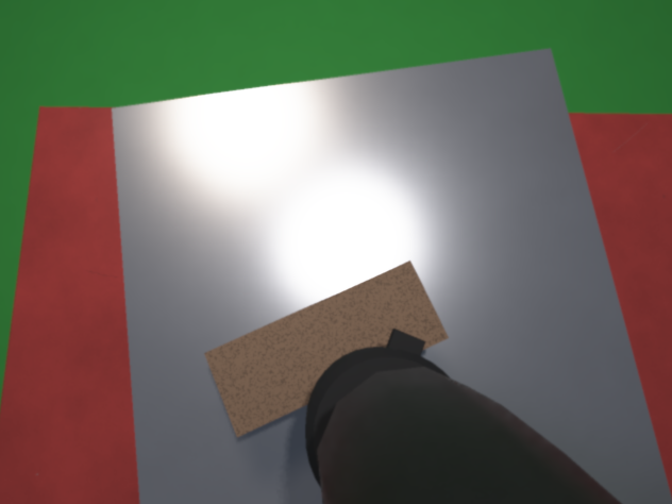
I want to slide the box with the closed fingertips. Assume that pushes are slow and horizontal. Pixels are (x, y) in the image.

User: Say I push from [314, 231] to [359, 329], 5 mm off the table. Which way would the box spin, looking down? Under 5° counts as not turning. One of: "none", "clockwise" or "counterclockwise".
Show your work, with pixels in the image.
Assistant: In the image, it goes mostly down.
The center of mass is at [325, 344].
The push's line passes right of the center of mass.
Pushing down, right of the center of mass, turns it clockwise.
Answer: clockwise
